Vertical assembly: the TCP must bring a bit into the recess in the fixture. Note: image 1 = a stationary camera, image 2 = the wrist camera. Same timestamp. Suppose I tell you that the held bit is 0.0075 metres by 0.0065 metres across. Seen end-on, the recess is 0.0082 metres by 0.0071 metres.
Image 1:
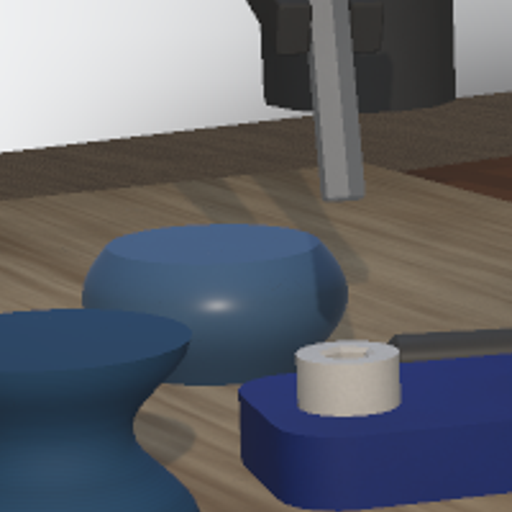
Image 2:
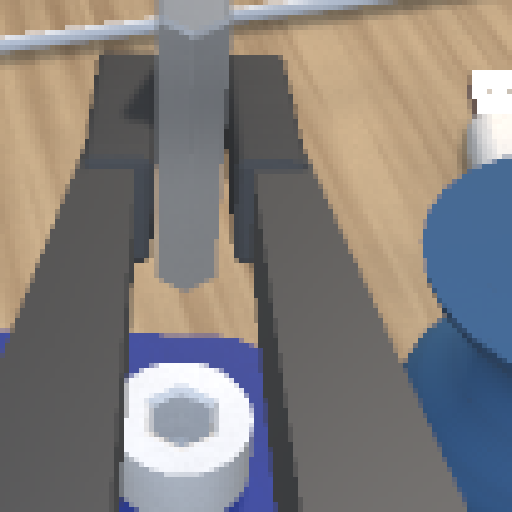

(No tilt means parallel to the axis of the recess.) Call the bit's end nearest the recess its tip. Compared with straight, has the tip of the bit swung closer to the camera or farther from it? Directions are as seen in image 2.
farther
